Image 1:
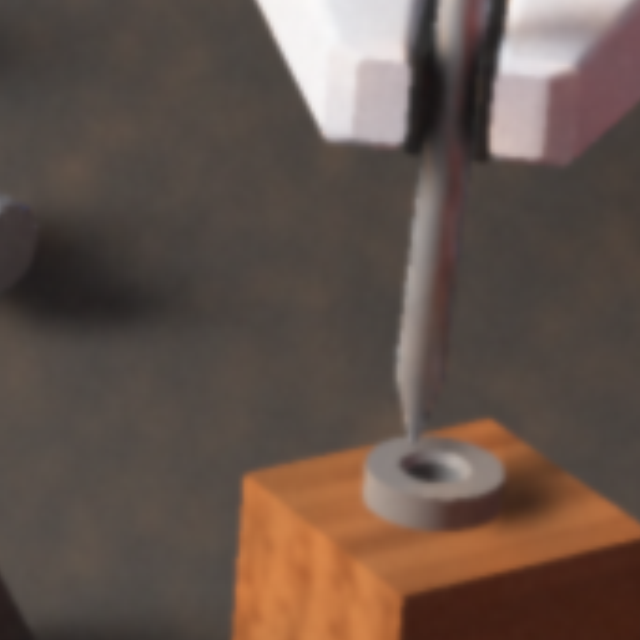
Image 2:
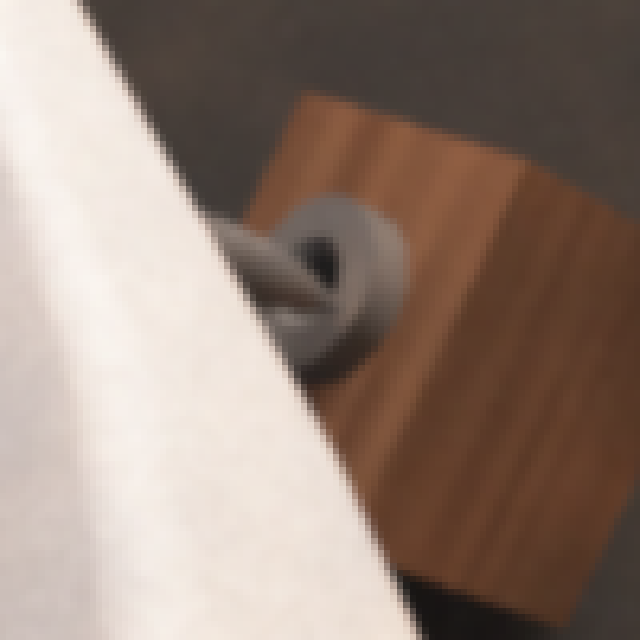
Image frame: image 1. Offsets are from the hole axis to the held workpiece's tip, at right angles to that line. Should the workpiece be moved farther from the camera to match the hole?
No

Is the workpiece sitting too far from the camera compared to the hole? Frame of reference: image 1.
Yes

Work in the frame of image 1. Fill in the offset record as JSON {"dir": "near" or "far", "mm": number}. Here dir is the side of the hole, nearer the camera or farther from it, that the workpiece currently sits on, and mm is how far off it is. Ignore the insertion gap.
{"dir": "far", "mm": 4.6}

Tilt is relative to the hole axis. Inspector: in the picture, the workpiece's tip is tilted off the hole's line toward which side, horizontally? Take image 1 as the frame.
Left

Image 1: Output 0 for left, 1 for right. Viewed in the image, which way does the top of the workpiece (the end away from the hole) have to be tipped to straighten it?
0

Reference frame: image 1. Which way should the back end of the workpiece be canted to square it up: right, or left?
It should be canted left.

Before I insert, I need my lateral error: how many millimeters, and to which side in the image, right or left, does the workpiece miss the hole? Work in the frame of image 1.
2.4 mm, left

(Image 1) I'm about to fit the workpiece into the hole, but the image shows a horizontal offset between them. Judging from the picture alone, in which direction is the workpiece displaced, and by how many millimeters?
Left, 2.4 mm.
